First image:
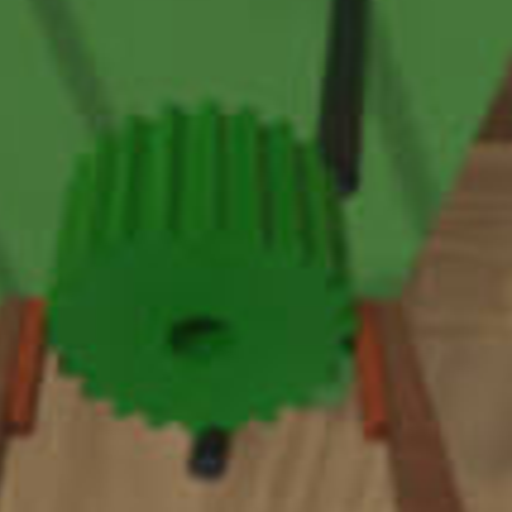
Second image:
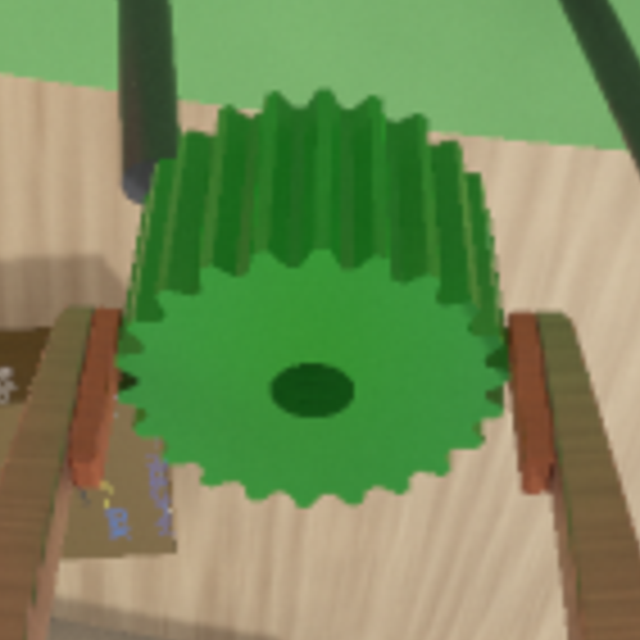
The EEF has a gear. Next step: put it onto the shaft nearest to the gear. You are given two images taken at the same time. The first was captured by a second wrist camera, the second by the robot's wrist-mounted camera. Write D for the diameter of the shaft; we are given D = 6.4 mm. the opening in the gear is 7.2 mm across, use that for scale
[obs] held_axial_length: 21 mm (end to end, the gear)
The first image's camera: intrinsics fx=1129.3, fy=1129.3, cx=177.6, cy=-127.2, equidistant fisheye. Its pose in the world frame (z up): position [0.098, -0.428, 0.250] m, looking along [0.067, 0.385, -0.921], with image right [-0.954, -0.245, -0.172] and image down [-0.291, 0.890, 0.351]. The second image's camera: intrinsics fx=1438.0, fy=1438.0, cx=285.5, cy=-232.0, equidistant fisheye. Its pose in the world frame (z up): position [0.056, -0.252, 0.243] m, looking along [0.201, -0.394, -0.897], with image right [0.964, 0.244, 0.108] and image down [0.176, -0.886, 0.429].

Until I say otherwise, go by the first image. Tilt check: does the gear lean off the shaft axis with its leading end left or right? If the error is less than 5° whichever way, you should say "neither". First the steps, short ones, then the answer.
Leading end at (203, 210)
20 mm back along its center line: (200, 330)
If it were straight, that would be at (174, 323)
The difference has a component of 27.2 px right
At about 9.48 px/mm, that's 27.2 / 9.48 = 2.9 mm
Its rear end leans asin(2.9 / 20) = 8° that way, so its leading end points left
Answer: left

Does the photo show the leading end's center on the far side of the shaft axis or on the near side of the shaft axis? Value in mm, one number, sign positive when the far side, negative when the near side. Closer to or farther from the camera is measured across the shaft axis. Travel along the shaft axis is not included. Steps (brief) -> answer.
The first image: leading end at (203, 210), shaft at (335, 180)
The second image: leading end at (316, 226), shaft at (152, 183)
Let g be the gap along the axis, d the offset away from the first image's camera, and s the offset to the right in the first image
s ≈ -15.2 mm
In the first image it looks 5.1 mm out along the axis: 0.59 g + 0.8 d + 0.07 s = 5.1
In the second image it looks 5.0 mm out along the axis: 0.67 g - 0.74 d - 0.06 s = 5.0
Solving: g = 8.1 mm, d = 1.8 mm
Answer: 1.8

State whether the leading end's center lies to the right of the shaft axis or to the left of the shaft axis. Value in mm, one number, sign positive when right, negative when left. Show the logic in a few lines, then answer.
Leading end at (203, 210), shaft at (335, 180)
Gap along the axis ≈ 8.1 mm
Pushed straight on, it lands at (213, 171)
Its miss has a component of 121.6 px left
Scale that way ≈ 8.0 px/mm
Offset = 121.6 / 8.0 = 15.2 mm
Answer: -15.2

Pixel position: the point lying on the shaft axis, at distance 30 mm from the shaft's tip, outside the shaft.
(318, 348)

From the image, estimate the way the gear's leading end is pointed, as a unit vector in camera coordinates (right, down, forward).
[0.03, -0.39, 0.92]

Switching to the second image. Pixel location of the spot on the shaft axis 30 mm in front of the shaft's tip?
(166, 417)

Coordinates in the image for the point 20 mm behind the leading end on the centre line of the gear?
(312, 379)

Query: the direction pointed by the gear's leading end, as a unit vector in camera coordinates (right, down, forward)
[0.03, -0.39, 0.92]

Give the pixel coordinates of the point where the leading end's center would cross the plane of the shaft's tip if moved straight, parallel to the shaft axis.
(306, 171)

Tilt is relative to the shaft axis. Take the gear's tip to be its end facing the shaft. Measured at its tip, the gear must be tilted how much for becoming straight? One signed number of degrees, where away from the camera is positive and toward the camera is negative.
-3°

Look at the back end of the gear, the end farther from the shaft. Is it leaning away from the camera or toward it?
Toward it
